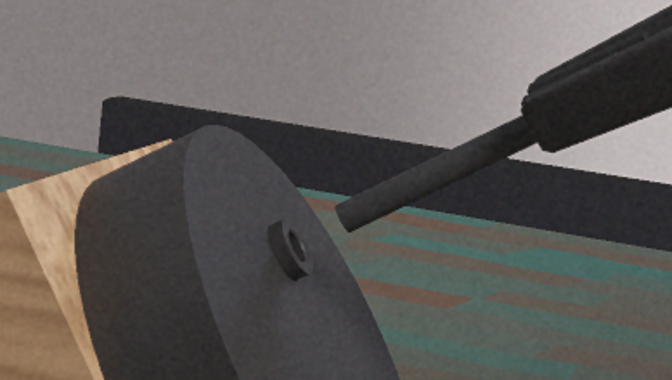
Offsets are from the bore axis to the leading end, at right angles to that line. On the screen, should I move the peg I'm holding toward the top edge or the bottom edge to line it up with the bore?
bottom

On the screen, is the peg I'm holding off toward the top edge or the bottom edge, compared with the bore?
top

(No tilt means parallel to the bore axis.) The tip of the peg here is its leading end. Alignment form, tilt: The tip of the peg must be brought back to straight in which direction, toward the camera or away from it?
The tip must be brought back 3° away from the camera.

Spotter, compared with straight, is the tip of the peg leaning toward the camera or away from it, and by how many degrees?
Toward the camera, 3°
